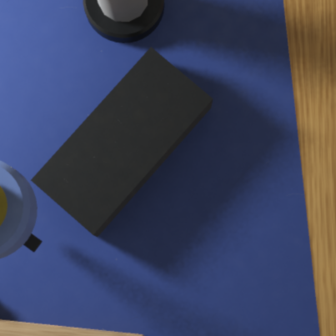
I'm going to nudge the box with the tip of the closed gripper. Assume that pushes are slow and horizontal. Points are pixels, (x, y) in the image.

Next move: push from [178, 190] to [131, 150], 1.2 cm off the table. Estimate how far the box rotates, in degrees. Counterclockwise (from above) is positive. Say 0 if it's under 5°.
0
